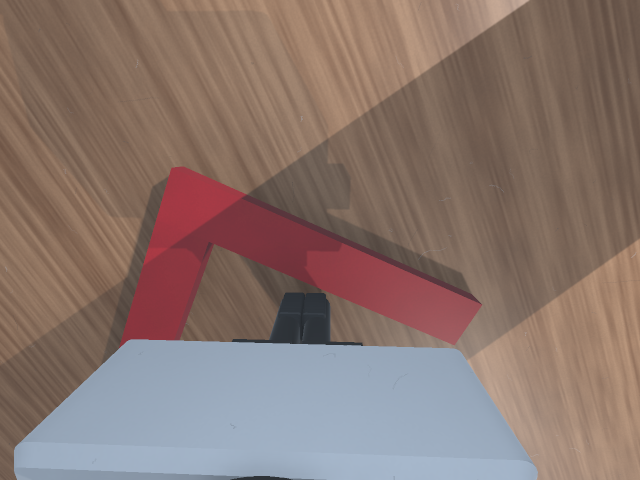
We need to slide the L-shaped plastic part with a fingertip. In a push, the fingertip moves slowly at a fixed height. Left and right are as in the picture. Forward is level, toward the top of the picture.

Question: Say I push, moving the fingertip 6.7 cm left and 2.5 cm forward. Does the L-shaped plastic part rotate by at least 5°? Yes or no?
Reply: No

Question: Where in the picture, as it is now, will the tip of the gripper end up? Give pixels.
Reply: (159, 260)

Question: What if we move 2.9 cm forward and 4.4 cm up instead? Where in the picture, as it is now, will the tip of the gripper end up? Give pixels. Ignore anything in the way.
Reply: (293, 300)

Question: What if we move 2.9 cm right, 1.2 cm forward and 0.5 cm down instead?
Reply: (367, 284)

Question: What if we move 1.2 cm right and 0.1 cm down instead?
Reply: (331, 311)
